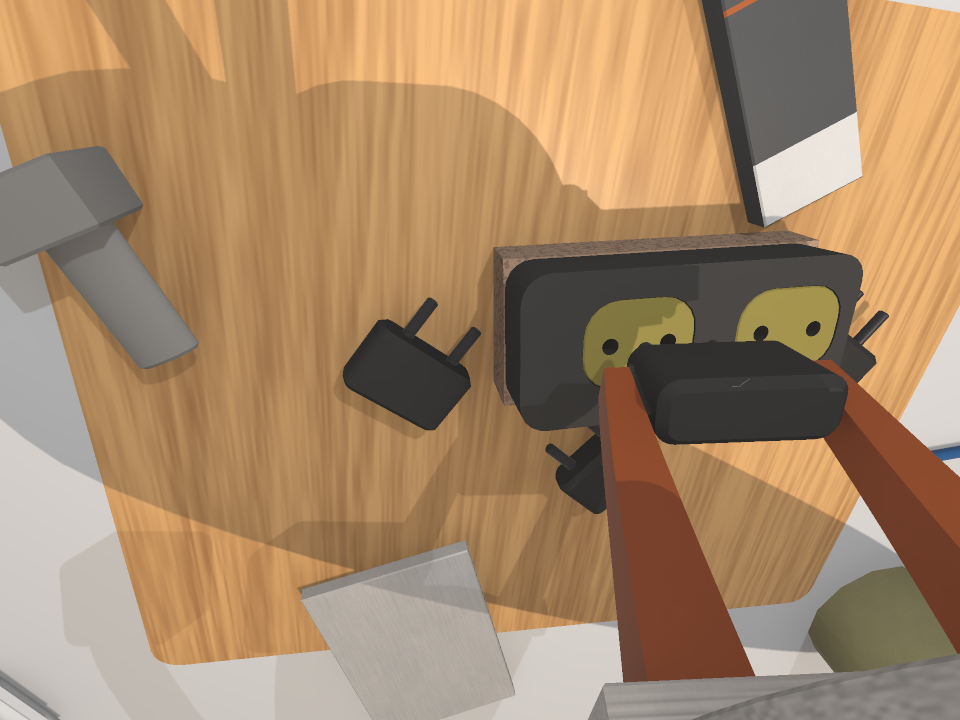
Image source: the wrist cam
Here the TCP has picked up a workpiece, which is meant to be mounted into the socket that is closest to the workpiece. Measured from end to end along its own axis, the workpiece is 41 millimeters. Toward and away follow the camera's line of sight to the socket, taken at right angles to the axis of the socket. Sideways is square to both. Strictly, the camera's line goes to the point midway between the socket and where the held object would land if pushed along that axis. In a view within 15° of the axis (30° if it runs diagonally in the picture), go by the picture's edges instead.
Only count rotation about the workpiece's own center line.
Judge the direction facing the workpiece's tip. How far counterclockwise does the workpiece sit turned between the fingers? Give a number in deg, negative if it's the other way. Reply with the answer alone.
0.0
